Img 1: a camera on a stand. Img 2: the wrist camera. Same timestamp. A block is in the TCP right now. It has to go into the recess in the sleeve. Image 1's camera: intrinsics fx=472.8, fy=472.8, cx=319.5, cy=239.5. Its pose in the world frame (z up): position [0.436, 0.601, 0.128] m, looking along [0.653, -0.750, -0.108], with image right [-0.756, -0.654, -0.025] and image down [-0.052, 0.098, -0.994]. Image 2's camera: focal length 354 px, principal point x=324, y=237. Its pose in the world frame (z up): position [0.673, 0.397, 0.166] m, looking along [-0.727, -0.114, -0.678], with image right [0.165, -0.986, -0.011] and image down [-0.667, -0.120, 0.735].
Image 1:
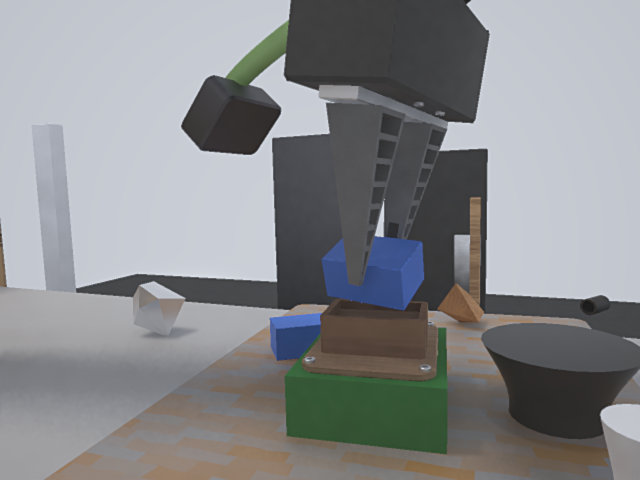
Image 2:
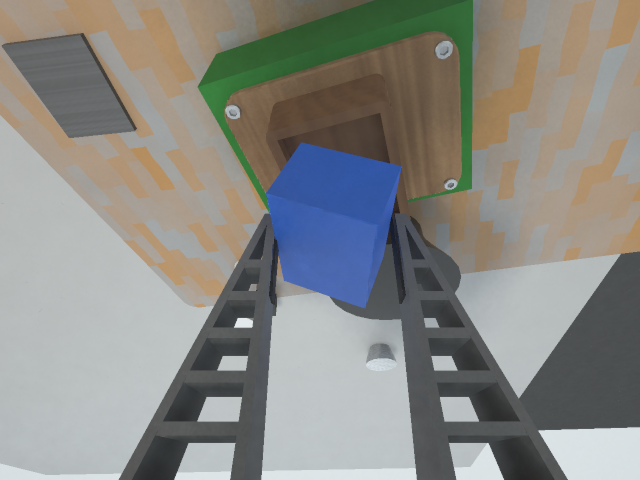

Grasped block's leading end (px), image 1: x=375, y=287
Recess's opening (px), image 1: x=376, y=308
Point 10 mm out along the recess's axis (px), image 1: x=375, y=291
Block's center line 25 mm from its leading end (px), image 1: x=371, y=249
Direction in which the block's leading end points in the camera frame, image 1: [0.14, 0.88, 0.45]
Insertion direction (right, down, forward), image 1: [0.03, 0.99, 0.11]
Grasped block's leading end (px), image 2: x=347, y=205
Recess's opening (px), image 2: x=345, y=183
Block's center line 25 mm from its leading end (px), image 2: x=321, y=258
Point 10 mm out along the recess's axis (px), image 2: x=346, y=200
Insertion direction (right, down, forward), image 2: [0.01, -0.74, 0.68]
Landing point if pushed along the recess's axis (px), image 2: x=346, y=183
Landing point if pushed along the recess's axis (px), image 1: x=376, y=308
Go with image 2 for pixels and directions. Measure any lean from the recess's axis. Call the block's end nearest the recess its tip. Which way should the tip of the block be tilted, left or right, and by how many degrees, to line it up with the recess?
Left, 21.4 degrees
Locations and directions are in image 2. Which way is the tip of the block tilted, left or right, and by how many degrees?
Right, 21.4 degrees
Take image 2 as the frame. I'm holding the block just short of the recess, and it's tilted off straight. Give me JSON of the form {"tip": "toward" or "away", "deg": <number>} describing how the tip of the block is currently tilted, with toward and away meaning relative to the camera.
{"tip": "toward", "deg": 3.0}
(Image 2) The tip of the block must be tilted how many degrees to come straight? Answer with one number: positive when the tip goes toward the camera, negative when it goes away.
-3.0°
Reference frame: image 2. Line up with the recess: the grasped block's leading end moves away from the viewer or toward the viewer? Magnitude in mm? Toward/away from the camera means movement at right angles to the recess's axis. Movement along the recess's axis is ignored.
0 mm
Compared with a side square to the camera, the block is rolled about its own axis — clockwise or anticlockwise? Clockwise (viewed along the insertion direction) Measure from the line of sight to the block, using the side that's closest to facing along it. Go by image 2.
Anticlockwise
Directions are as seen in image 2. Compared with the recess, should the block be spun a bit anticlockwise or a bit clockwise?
anticlockwise
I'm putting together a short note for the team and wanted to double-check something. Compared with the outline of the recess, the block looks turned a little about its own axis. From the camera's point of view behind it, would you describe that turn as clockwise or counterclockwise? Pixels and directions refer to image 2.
Clockwise
